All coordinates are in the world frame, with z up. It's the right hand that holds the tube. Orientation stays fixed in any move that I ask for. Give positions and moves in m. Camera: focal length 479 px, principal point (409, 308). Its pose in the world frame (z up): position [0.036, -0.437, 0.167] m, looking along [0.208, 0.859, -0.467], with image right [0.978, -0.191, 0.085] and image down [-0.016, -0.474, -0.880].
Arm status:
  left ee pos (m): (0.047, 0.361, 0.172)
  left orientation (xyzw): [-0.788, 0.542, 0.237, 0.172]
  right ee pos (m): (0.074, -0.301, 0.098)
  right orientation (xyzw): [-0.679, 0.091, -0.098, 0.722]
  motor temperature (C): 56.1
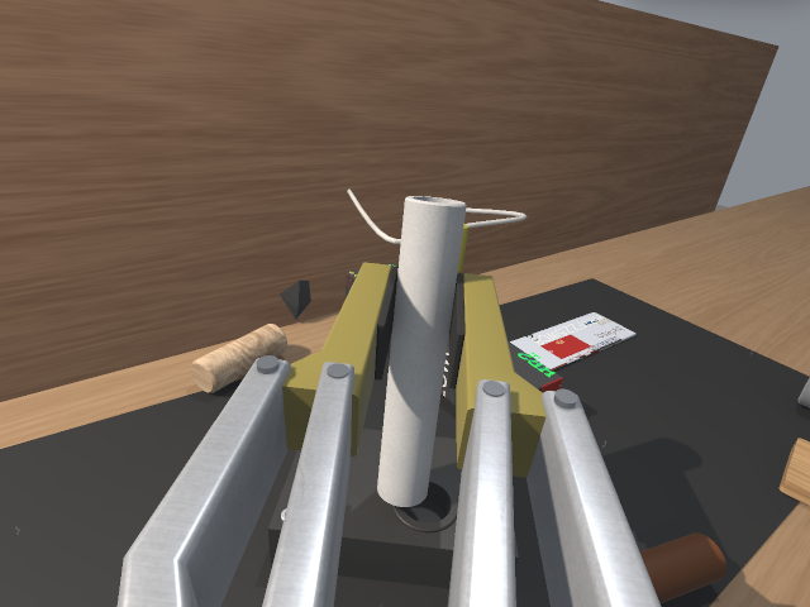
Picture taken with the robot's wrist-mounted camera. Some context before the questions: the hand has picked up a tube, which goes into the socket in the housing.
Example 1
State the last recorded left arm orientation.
[-0.788, 0.542, 0.237, 0.172]
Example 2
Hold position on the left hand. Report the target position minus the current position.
(0.000, 0.000, 0.000)
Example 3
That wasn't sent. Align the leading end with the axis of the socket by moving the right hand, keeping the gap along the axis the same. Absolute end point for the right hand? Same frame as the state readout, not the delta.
(0.082, -0.305, 0.098)
